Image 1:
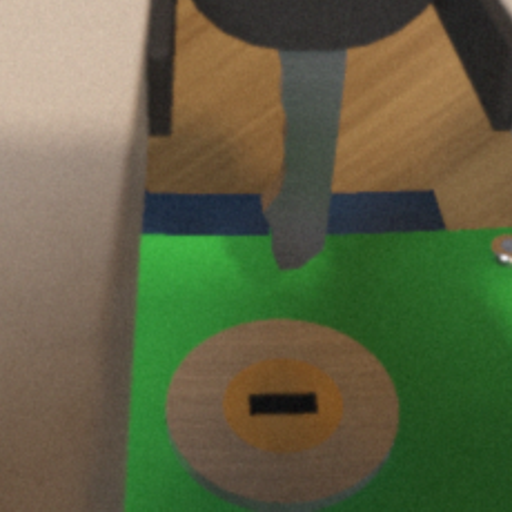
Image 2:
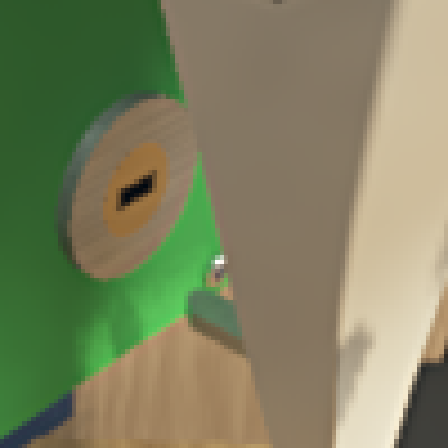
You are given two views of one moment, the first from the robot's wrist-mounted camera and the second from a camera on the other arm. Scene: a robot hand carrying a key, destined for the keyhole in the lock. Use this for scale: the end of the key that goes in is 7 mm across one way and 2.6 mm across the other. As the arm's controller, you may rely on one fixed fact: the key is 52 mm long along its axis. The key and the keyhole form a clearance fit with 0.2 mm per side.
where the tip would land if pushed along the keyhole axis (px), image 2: [130, 267]
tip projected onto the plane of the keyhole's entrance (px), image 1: [281, 323]
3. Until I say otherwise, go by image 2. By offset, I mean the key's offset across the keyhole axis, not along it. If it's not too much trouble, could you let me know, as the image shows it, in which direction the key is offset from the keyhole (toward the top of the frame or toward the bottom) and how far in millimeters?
Toward the bottom of the frame, 9 mm
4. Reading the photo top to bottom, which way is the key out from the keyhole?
Toward the bottom
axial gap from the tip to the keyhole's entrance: 11 mm
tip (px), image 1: [288, 261]
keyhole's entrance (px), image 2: [136, 190]
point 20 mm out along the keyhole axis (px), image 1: [299, 280]
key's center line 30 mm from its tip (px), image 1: [309, 23]
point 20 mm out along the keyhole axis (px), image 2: [260, 249]
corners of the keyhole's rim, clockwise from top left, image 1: [248, 393], [316, 392], [318, 414], [249, 416]
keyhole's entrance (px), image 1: [283, 404]
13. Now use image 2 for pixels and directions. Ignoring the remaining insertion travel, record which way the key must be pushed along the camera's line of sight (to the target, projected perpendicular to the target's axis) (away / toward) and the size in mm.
Toward, 7 mm
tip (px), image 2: [190, 299]
